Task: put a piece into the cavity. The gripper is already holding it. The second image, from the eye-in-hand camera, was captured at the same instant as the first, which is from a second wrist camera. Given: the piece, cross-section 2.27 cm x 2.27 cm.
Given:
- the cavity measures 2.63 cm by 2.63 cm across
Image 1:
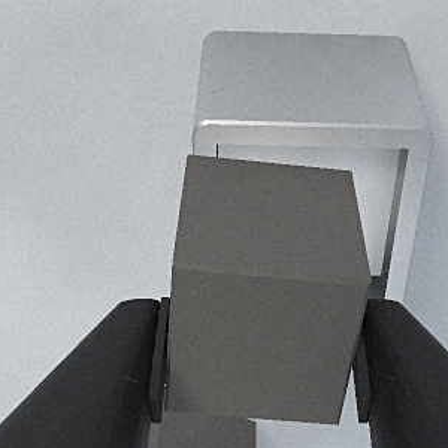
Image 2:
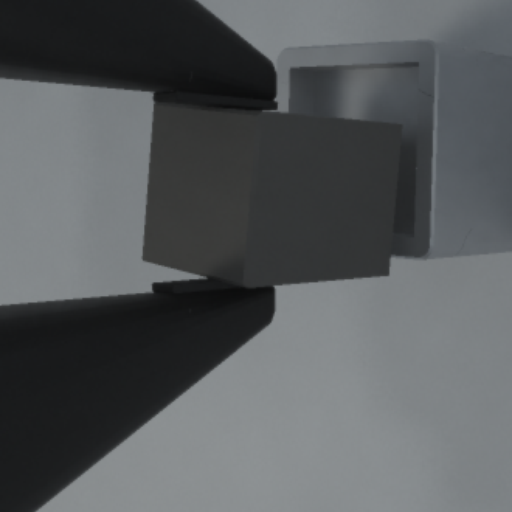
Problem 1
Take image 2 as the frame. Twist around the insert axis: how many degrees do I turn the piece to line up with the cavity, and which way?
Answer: 5°, counterclockwise

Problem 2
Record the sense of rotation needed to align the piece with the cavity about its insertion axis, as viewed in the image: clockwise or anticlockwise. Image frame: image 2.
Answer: anticlockwise

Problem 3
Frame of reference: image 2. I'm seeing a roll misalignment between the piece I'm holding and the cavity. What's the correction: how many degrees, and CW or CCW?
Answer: 5° CCW

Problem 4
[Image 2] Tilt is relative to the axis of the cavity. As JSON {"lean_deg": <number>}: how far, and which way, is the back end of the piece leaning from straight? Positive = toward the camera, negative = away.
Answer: {"lean_deg": -4}

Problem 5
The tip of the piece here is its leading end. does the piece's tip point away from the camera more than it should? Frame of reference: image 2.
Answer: no

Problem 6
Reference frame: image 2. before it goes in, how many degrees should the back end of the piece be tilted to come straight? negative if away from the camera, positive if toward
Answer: +4°

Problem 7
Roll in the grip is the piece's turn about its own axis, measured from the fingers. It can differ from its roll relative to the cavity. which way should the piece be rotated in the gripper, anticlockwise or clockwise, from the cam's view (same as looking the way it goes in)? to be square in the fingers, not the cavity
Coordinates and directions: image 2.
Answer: anticlockwise

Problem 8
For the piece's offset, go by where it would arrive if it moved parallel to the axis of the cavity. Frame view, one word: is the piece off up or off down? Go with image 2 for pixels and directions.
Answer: down

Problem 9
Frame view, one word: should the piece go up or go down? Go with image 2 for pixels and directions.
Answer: up
